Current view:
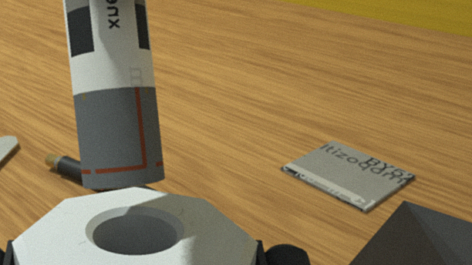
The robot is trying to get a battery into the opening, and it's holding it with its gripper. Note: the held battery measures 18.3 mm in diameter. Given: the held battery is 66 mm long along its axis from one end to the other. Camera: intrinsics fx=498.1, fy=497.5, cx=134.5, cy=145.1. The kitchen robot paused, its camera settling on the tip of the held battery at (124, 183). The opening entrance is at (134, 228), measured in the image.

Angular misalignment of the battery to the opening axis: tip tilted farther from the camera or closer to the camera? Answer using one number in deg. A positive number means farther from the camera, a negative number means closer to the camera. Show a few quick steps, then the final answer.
If it were straight, the battery would be seen about 66° from end-on
It's seen about 85° from end-on
Its back end leans 85 - 66 = 19° farther from the camera, so its tip points closer to the camera
So: -19

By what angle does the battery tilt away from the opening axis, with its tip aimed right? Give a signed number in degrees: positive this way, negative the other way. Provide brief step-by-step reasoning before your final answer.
Tip at (124, 183)
30 mm back along its center line: (109, 49)
If it were straight, that would be at (123, 48)
The difference has a component of 14.5 px left
At about 4.73 px/mm, that's 14.5 / 4.73 = 3.1 mm
Its back end leans asin(3.1 / 30) = 6° that way, so its tip points right
So: 6

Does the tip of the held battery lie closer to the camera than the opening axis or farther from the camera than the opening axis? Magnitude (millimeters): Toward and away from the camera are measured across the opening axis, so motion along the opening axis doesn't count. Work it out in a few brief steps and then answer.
Tip at (124, 183), opening at (134, 228)
Gap along the axis ≈ 9.9 mm
Pushed straight in, it lands at (124, 223)
Its miss has a component of 5.2 px farther from the camera
Scale that way ≈ 2.16 px/mm
Offset = 5.2 / 2.16 = 2.4 mm
So: 2.4 mm farther

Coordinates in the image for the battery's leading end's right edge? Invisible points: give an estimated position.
(165, 179)

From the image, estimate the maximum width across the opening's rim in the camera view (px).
85

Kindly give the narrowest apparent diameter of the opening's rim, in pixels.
42

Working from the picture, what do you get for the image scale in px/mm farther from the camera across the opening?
2.2

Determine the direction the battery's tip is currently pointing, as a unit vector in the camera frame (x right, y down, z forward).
[0.11, 0.99, 0.02]

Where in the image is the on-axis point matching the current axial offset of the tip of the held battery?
(134, 188)
